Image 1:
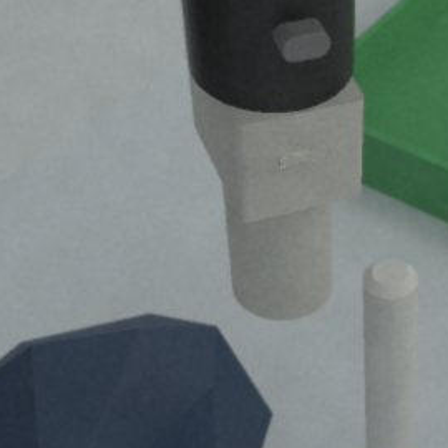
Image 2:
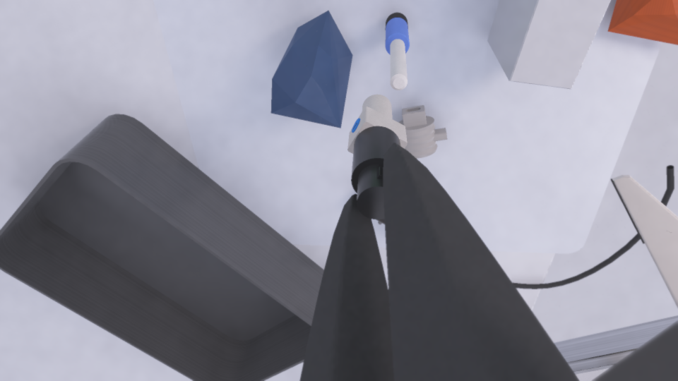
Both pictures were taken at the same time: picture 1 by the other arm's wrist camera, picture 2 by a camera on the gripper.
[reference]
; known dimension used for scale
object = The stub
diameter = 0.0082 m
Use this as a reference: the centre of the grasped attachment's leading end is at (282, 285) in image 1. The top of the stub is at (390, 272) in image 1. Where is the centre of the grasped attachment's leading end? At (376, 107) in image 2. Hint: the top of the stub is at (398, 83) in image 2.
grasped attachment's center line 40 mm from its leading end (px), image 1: (271, 49)
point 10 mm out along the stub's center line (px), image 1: (390, 222)

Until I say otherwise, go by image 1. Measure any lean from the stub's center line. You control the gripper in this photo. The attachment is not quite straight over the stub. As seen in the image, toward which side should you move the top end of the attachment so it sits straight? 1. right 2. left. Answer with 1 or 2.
2
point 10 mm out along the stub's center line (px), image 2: (399, 92)
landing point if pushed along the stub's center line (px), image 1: (282, 288)

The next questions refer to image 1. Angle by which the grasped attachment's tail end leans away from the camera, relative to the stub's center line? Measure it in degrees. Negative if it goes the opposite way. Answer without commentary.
0

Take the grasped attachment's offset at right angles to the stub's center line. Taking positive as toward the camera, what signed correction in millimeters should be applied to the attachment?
-2.6 mm

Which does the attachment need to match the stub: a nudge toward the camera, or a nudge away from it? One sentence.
It needs a nudge away from the camera.

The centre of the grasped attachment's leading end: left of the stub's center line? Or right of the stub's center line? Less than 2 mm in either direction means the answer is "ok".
left

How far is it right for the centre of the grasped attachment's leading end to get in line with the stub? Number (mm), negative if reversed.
15.6
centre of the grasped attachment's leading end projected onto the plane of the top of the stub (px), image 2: (376, 107)
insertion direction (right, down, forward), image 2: [0.09, -0.59, 0.80]
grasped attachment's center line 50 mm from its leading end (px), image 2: (377, 161)
